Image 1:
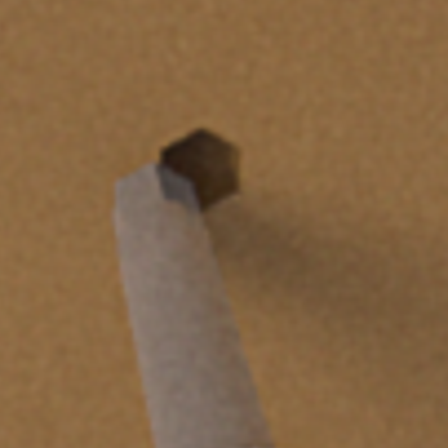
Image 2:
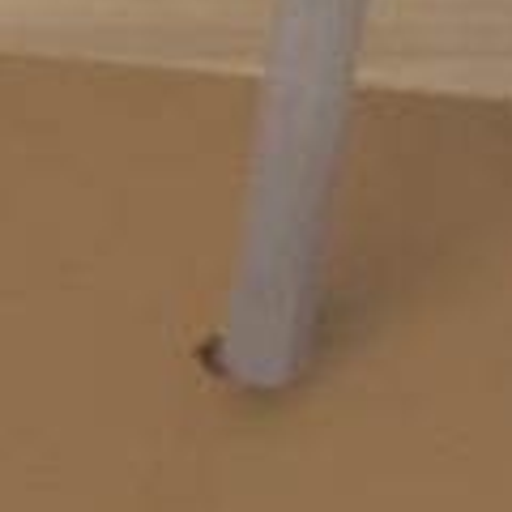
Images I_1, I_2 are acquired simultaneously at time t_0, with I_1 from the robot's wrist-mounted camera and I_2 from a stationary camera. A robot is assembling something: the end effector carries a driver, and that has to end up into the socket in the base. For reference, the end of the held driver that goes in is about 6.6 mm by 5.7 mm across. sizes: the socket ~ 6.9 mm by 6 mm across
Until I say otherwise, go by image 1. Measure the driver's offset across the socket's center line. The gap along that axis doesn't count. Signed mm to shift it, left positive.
-4.1 mm
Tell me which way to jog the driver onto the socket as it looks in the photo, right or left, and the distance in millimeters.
Right, 4.1 millimeters
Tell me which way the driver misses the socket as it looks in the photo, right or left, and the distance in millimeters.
Left, 4.1 millimeters
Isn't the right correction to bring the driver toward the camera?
Yes
